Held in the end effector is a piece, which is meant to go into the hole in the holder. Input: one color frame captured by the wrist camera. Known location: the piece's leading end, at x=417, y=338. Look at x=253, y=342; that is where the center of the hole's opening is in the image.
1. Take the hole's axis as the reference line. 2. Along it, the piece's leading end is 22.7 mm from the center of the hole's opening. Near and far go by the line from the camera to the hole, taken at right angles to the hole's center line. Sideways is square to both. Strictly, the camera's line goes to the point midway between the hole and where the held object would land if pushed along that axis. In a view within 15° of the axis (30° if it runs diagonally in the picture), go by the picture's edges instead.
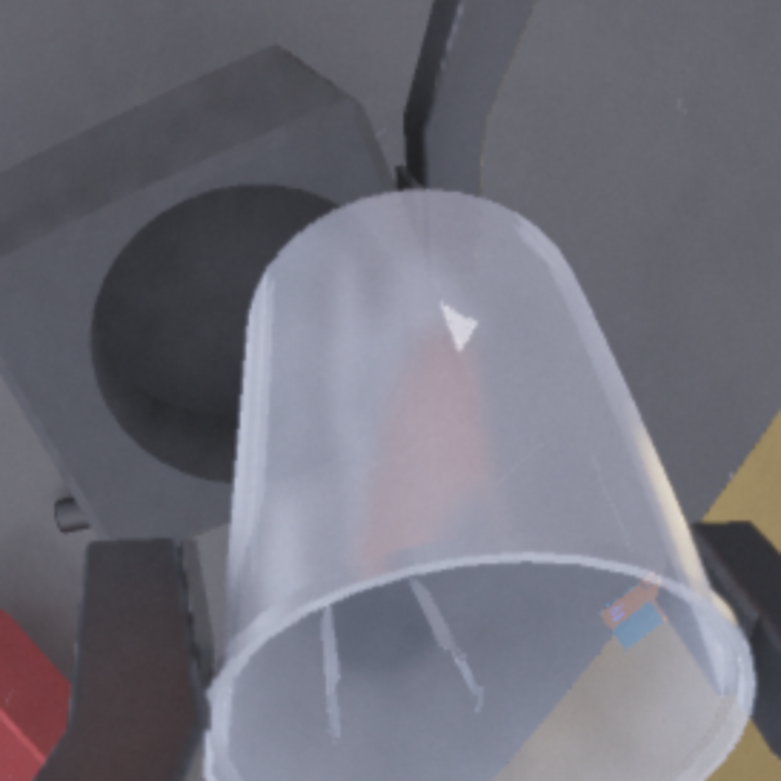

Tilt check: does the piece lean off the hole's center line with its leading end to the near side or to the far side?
Near side
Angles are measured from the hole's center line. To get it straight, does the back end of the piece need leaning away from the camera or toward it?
Toward the camera
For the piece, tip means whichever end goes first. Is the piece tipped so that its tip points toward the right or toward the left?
Its tip points toward the right.
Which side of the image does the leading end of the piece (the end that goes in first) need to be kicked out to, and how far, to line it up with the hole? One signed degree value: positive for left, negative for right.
13°
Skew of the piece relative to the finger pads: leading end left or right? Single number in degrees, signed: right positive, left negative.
8
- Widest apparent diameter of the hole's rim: 323 px
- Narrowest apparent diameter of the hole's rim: 296 px
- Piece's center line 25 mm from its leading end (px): x=439, y=462
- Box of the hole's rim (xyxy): [90, 184, 411, 483]
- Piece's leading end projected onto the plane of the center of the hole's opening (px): x=379, y=285
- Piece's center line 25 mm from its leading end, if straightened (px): x=471, y=417
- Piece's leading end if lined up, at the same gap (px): x=274, y=402
